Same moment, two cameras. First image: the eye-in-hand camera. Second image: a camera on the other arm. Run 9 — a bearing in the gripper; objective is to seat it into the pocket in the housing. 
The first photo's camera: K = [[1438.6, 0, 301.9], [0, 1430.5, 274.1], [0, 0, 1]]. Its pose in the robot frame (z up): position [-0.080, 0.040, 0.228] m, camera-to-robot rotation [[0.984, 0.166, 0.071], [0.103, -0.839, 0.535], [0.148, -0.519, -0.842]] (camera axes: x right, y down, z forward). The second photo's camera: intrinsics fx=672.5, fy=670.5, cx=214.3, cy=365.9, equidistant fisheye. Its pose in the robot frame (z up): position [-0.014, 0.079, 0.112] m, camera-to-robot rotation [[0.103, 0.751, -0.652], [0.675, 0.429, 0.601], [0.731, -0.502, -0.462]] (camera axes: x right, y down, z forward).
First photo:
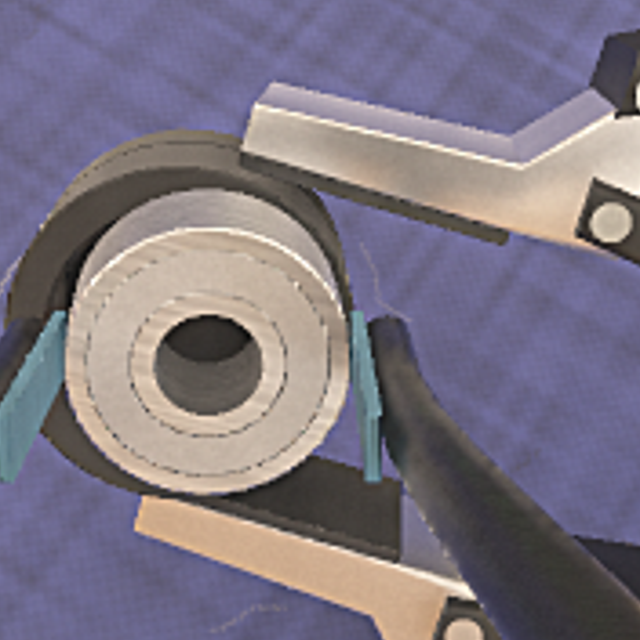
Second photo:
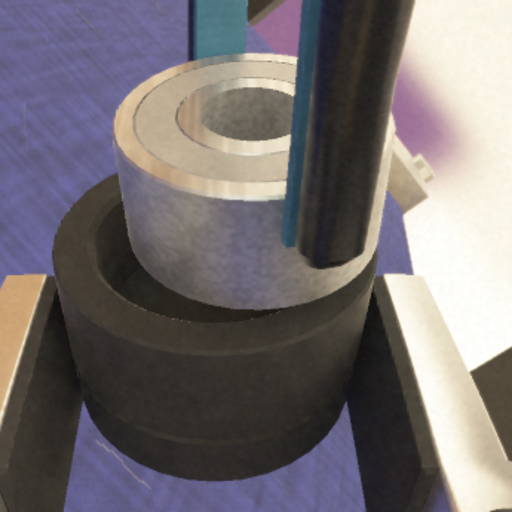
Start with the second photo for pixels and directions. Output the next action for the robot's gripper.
Tilt the bearing's rear end 2° to the right and 3° further from the camera, pivoting on its leading end. Shift the bearing 4.7 mm to the left and 1.9 mm further from the camera. Then guide it straight in.
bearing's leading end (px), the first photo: (207, 317)
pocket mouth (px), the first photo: (181, 339)
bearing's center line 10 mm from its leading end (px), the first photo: (208, 349)
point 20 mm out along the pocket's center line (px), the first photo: (170, 399)
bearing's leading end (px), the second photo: (253, 217)
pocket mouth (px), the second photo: (214, 232)
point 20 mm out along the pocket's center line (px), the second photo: (214, 87)
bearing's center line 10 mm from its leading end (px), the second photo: (253, 148)
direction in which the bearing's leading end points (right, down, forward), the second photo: [0.04, 0.61, 0.79]
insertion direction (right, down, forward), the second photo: [0.00, 0.66, 0.75]
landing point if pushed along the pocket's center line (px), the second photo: (252, 242)
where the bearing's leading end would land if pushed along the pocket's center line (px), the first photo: (208, 307)
